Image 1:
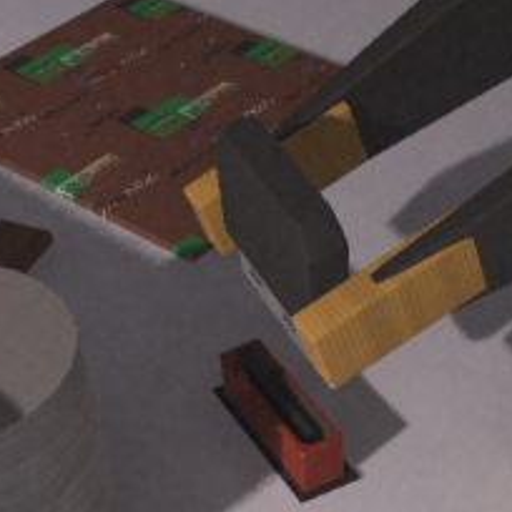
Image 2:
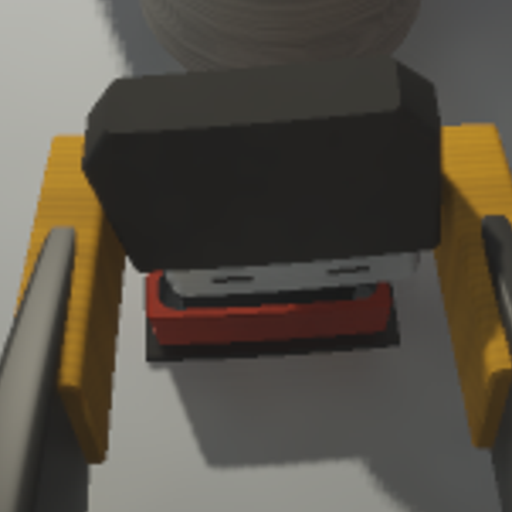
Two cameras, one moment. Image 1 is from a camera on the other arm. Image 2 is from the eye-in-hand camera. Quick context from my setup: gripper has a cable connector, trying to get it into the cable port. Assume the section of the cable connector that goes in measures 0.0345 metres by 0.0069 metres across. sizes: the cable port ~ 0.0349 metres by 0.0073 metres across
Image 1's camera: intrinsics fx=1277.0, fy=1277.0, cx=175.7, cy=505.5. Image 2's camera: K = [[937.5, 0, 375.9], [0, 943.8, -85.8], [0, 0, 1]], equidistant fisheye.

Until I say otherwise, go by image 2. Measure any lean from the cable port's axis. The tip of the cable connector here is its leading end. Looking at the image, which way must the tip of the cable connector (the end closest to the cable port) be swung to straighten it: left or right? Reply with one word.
left

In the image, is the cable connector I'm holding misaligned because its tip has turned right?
Yes

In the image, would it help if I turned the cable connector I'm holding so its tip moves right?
No

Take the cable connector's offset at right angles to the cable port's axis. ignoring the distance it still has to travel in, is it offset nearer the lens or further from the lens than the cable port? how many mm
nearer the lens, 5.6 mm

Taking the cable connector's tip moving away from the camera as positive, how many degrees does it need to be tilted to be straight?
4°

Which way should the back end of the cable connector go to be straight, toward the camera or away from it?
Toward the camera, by 4°.

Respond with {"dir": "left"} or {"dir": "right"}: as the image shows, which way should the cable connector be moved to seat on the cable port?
{"dir": "left"}

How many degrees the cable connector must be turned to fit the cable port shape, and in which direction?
2° counterclockwise

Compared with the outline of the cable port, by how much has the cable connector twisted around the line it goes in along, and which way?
Clockwise, 2°.

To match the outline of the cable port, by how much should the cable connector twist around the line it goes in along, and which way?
Anticlockwise, 2°.
